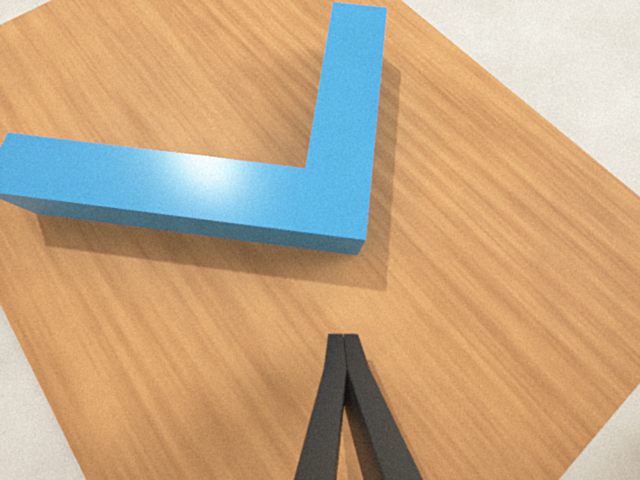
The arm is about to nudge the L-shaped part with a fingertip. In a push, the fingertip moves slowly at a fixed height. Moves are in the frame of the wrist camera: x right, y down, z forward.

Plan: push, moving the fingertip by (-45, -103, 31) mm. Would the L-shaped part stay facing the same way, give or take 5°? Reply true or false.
false
